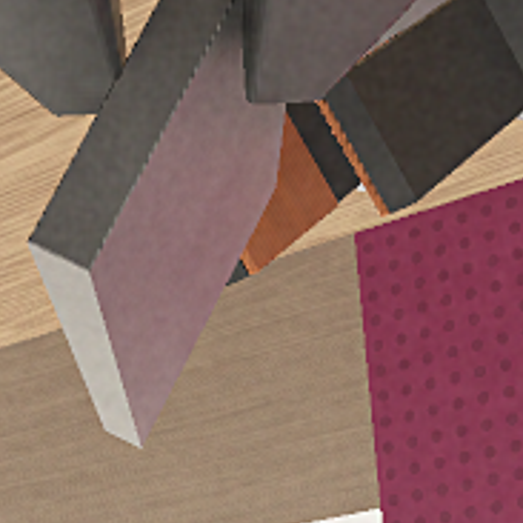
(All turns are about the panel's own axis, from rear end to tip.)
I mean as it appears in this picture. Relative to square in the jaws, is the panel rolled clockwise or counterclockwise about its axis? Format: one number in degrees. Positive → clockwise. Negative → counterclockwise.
30
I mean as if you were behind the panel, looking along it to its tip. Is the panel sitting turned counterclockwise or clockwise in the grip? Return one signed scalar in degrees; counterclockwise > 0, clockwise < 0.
-30
